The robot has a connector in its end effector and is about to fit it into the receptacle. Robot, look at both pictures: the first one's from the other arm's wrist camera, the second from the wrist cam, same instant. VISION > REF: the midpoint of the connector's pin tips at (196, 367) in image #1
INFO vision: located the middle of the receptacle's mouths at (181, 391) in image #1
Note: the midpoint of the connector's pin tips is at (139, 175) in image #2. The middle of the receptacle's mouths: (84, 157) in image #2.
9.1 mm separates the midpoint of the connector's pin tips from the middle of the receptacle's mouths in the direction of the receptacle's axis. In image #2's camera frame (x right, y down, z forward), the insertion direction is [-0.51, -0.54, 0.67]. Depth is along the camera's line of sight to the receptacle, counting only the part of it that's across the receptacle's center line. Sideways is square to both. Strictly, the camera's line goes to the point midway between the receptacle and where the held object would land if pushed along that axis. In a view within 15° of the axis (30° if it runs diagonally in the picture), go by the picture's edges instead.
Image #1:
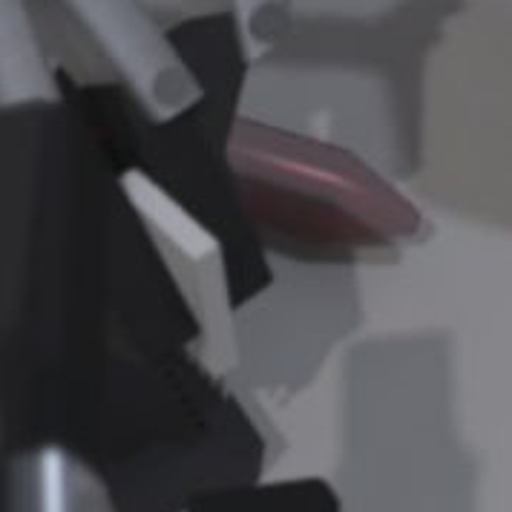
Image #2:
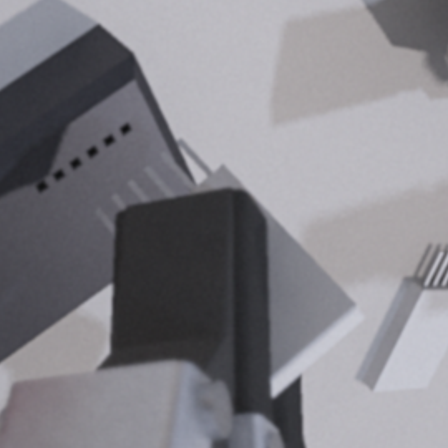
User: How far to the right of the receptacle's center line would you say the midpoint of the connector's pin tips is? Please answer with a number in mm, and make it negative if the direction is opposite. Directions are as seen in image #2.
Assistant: 3.3

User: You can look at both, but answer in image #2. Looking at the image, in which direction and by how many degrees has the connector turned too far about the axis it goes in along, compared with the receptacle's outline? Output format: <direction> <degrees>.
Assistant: counterclockwise 10

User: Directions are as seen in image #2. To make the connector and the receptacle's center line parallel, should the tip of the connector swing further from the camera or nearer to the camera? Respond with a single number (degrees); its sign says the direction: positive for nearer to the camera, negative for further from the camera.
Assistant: -10

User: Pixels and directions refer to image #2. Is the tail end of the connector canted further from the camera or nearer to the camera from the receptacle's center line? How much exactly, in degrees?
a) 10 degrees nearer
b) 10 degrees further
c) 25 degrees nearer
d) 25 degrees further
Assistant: b
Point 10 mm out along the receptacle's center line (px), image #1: (184, 346)
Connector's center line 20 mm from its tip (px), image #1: (177, 276)
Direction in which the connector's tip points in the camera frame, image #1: [0.14, 0.53, 0.84]
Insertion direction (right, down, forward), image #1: [-0.03, 0.60, 0.80]
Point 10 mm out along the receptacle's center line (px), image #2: (120, 196)
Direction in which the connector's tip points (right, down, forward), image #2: [-0.55, -0.65, 0.52]
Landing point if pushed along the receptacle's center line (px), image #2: (105, 141)
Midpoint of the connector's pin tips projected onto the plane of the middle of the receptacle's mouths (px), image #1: (193, 407)
